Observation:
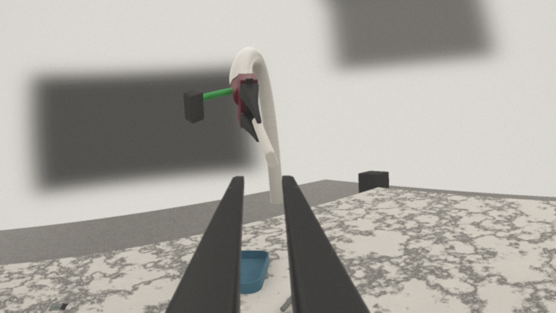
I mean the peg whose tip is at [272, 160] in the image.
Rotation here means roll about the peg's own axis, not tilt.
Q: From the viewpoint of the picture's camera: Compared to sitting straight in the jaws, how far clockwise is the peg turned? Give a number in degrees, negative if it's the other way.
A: -17.9

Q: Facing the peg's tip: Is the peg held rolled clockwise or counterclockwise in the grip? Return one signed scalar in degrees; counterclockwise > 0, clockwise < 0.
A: 17.9

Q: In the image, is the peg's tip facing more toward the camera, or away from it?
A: toward

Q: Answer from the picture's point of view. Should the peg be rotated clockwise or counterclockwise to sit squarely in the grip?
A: clockwise

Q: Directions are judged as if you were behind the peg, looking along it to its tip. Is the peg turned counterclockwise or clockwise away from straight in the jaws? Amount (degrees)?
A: clockwise, 17.9 degrees
